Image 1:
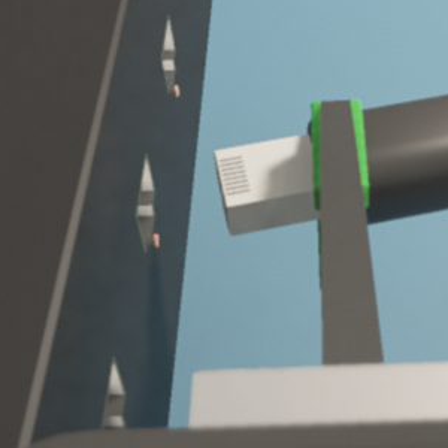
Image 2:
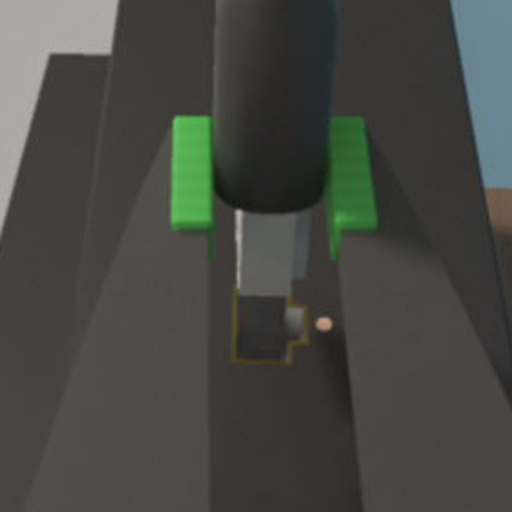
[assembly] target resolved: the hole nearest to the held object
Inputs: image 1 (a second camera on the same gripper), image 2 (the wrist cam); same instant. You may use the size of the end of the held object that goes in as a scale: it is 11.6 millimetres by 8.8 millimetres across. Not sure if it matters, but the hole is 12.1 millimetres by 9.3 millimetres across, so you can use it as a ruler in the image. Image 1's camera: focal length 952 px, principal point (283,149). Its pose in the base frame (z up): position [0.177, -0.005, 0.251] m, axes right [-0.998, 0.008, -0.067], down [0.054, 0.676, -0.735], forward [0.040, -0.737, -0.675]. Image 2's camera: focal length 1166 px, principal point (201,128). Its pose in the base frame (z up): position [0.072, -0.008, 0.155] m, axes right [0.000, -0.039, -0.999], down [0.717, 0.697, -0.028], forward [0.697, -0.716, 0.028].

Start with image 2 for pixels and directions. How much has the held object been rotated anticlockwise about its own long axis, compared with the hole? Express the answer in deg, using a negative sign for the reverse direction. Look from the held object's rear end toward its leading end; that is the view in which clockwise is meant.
2
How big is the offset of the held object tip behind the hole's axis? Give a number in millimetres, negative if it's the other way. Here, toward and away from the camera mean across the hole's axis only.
1
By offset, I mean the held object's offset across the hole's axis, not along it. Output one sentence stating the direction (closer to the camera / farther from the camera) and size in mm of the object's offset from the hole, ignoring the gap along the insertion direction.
The object is 1 mm farther from the camera.
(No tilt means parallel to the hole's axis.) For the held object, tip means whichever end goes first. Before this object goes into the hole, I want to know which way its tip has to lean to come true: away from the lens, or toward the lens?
Away from the lens
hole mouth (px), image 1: (145,202)
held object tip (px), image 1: (221,193)
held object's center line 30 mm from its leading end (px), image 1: (414,157)
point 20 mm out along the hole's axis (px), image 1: (278,196)
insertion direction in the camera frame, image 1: [-1.00, 0.05, 0.05]
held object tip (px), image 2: (262,267)
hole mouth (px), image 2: (262,323)
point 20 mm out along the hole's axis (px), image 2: (268,230)
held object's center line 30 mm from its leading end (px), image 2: (273,71)
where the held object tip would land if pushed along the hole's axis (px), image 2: (259,319)
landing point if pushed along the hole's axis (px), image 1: (145,196)
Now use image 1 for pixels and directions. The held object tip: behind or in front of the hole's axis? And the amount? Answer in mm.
0 mm
